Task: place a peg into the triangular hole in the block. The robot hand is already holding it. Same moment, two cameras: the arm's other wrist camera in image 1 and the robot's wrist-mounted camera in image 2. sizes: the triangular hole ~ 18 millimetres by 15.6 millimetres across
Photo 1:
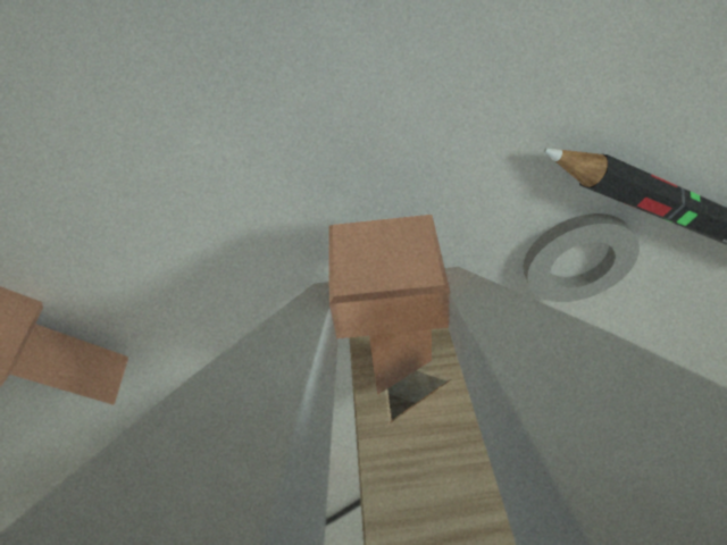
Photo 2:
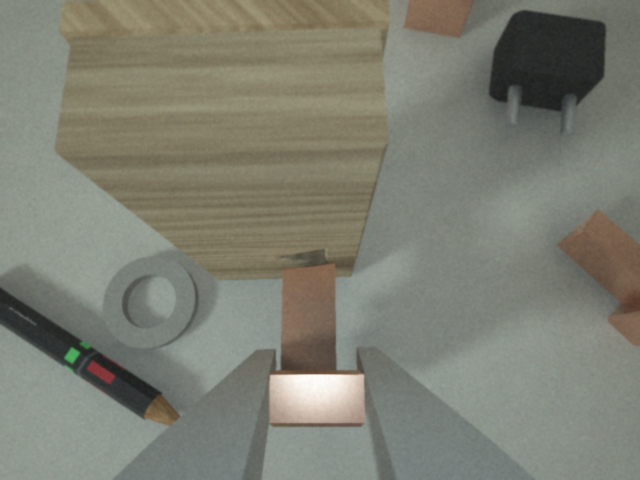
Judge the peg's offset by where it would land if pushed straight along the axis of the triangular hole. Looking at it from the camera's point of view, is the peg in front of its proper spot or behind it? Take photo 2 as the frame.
behind

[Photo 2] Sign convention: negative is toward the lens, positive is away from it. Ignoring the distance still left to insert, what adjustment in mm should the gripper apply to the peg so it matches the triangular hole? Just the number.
-5

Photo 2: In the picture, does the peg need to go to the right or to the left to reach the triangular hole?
It needs to go to the left.
